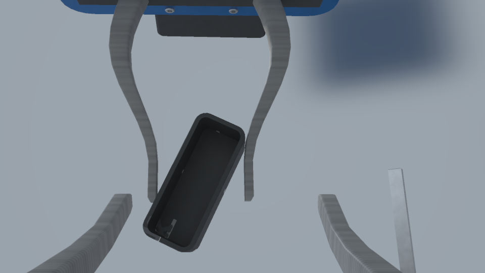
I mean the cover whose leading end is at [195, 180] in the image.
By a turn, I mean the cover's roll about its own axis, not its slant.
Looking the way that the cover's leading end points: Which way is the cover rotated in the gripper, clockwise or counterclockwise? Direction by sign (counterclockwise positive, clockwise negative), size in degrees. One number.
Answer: 26
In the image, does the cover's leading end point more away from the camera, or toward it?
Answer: Toward
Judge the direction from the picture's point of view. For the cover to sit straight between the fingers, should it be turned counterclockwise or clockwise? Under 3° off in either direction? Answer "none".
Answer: Counterclockwise
